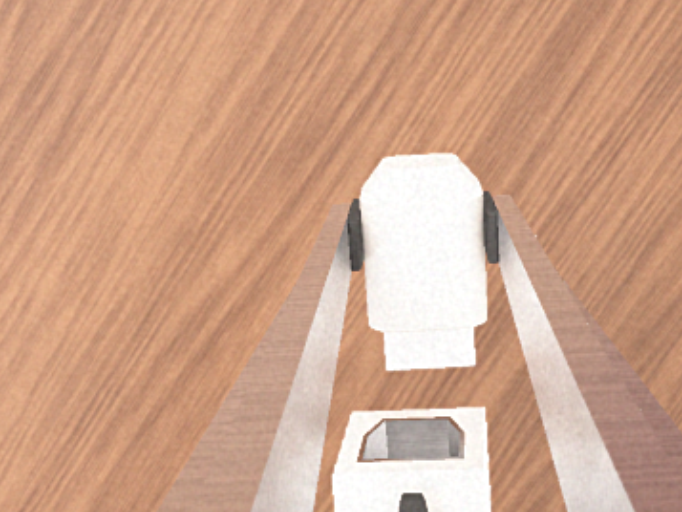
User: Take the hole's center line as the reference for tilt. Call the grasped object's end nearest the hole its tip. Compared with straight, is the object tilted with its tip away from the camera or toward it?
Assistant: It's tilted with its tip away from the camera.
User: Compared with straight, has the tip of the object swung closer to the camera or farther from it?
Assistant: farther
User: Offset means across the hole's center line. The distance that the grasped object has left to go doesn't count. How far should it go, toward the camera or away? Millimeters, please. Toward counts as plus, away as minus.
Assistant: +13.4 mm
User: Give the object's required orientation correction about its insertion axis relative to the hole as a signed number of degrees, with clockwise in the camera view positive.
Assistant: 4°
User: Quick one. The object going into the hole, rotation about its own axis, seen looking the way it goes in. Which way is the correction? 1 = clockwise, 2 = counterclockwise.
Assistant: 1
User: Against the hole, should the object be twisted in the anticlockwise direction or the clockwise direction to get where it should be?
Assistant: clockwise
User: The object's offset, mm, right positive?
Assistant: 4.7 mm
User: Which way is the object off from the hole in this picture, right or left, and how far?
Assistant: Right, 4.7 mm
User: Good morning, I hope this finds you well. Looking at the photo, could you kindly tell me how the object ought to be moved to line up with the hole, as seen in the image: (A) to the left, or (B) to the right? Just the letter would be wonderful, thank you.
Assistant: A
